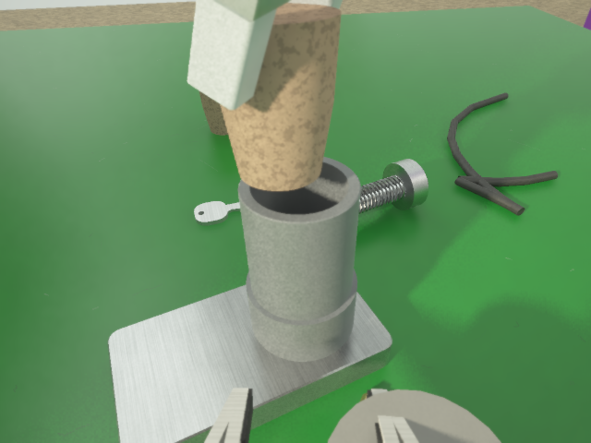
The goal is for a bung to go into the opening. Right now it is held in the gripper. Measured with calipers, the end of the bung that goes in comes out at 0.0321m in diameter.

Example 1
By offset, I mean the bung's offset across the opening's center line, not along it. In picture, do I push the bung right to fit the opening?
Yes
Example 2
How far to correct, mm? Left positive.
-5.9 mm
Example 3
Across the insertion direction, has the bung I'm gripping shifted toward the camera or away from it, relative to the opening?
It has shifted toward the camera.
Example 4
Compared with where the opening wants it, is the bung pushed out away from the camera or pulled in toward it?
Pulled in
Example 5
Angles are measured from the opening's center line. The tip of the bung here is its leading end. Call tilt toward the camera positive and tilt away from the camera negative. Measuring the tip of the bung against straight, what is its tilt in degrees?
+3.6°
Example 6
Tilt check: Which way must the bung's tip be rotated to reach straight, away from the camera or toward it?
The tip must be rotated 3.6° away from the camera.
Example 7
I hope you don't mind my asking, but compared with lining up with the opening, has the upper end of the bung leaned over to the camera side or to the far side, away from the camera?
Far side
